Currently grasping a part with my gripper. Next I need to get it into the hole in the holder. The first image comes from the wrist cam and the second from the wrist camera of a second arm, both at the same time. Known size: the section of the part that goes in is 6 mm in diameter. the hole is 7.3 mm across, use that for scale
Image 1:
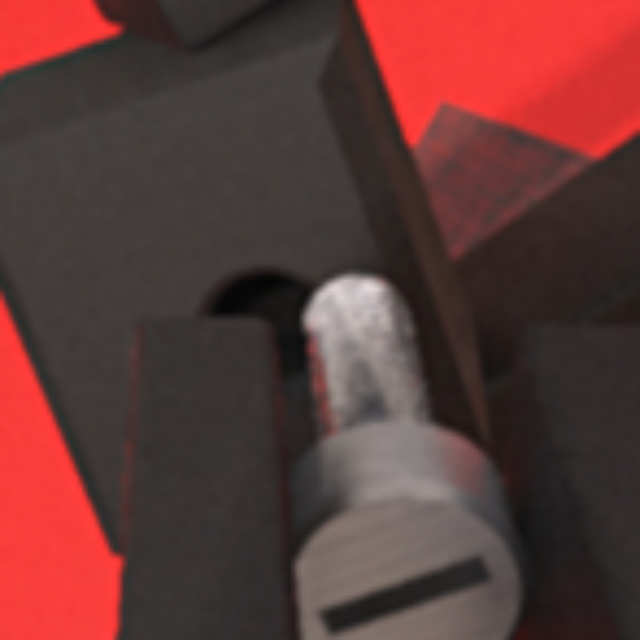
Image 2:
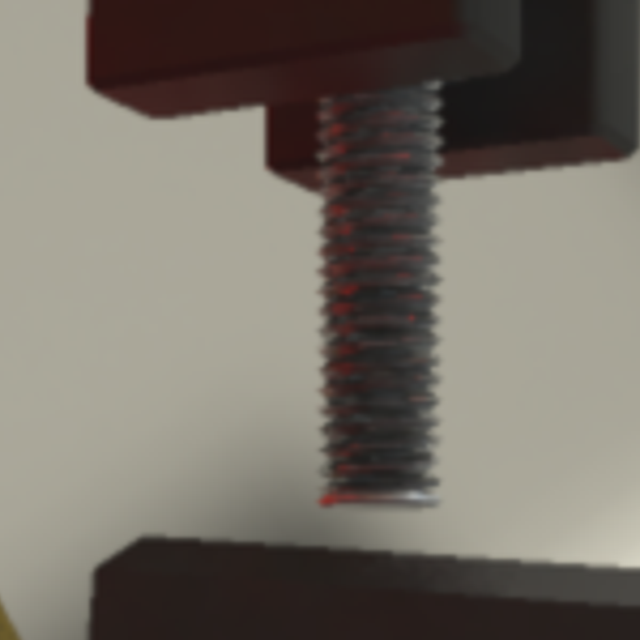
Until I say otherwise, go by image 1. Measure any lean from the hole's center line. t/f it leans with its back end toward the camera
false
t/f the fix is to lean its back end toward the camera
true
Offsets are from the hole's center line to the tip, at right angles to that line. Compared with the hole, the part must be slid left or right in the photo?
Left
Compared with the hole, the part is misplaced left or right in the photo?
Right
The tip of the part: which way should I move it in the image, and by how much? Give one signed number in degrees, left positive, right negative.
-5°
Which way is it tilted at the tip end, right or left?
left
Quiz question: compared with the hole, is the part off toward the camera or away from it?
Toward it
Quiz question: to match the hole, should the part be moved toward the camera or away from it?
Away from it
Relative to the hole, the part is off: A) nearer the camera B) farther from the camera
A
